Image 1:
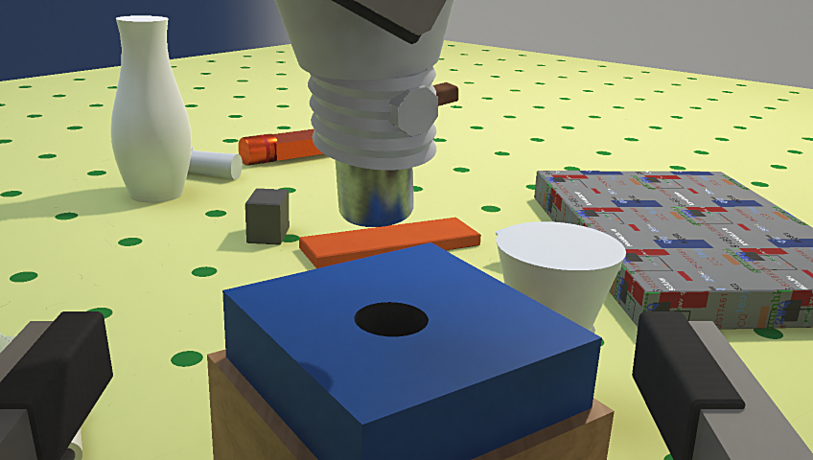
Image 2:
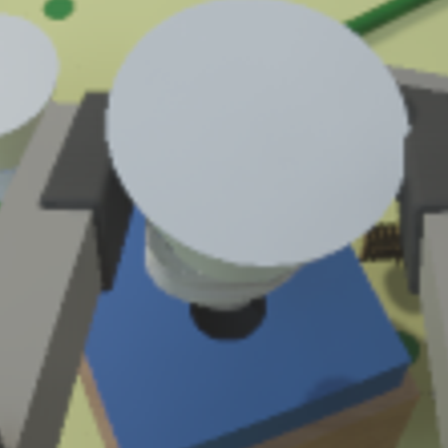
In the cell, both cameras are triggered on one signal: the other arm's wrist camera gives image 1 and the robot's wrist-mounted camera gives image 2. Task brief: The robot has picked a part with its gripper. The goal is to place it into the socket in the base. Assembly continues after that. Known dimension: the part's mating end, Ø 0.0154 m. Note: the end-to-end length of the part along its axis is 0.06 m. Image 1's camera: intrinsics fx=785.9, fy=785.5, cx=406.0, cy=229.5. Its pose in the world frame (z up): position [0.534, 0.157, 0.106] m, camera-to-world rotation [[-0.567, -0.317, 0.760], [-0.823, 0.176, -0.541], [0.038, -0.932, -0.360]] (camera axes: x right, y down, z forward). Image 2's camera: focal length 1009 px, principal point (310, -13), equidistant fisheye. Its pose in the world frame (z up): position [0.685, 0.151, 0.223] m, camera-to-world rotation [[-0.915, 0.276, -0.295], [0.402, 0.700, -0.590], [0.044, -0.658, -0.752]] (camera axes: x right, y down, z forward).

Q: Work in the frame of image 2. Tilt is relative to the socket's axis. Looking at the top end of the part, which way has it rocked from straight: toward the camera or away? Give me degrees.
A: Toward the camera, 6°
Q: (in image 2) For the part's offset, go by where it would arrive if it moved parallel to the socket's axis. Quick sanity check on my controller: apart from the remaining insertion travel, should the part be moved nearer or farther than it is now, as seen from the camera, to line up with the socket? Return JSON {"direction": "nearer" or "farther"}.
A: {"direction": "farther"}
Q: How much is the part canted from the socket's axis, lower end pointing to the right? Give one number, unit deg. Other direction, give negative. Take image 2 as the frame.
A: -6
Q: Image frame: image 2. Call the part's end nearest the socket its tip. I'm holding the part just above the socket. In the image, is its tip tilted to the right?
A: No
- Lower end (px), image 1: (376, 210)
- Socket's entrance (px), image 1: (391, 318)
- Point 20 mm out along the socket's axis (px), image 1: (394, 233)
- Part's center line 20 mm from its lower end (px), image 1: (372, 118)
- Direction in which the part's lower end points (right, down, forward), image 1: [0.03, 0.88, 0.48]
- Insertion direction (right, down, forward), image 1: [-0.04, 0.93, 0.36]
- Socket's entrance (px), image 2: (228, 306)
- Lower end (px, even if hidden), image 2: (223, 272)
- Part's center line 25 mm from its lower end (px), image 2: (235, 221)
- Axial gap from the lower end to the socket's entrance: 25.1 mm
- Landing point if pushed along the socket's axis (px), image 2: (226, 323)
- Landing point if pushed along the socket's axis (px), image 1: (373, 319)
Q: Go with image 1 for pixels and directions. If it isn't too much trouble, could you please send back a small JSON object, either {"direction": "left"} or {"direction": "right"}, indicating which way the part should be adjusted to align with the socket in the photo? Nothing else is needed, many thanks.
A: {"direction": "right"}
